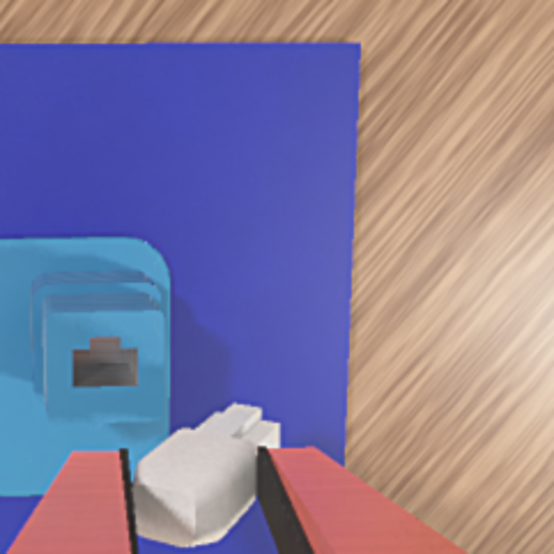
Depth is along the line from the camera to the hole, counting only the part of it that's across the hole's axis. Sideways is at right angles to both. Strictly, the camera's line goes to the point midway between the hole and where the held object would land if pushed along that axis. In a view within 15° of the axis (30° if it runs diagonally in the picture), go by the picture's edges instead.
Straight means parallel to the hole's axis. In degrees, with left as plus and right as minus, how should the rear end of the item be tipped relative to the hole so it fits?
-32°
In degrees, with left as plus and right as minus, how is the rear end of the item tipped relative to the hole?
+32°
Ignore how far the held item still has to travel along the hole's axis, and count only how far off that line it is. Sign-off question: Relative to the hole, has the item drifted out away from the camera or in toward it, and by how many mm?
Out away from the camera, 19.5 mm
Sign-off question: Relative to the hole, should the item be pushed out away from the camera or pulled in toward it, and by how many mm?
In toward the camera, 19.5 mm
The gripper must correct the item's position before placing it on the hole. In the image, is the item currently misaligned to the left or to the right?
To the right
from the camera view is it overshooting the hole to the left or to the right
to the right
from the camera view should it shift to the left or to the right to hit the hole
to the left
